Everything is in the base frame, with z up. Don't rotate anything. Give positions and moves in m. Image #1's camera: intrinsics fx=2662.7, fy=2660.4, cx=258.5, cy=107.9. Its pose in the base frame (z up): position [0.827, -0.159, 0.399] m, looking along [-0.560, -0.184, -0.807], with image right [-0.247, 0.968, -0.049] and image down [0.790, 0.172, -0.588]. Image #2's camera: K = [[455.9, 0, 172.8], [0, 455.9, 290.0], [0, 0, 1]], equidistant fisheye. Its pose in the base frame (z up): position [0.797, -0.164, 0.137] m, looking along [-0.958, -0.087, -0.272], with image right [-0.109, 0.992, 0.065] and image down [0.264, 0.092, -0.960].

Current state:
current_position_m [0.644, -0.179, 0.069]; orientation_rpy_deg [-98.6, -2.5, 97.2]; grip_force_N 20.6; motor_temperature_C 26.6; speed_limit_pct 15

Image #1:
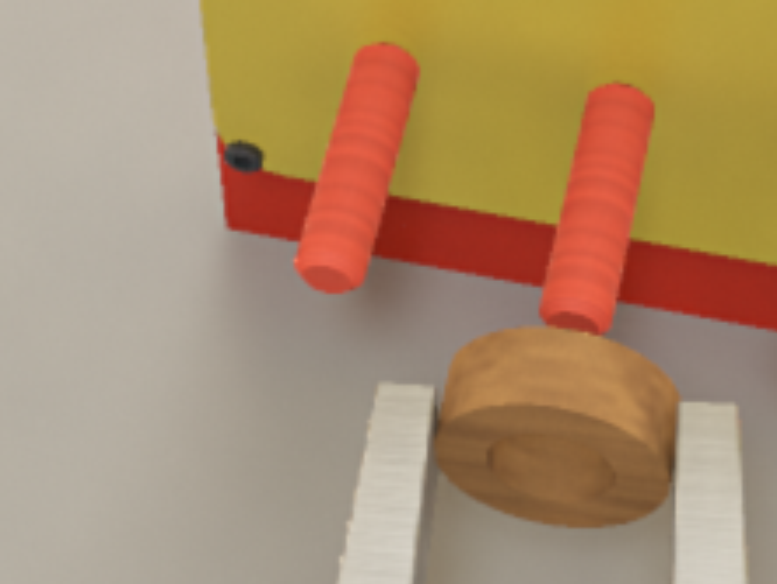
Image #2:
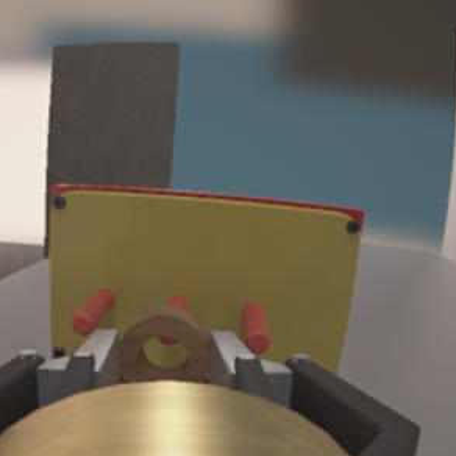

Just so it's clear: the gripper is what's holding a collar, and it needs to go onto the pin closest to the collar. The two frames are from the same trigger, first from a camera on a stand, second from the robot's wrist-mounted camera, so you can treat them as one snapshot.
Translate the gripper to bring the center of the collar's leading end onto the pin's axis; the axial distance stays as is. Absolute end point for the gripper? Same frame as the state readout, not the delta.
[0.644, -0.180, 0.070]
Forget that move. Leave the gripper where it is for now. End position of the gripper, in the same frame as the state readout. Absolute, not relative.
[0.644, -0.179, 0.069]
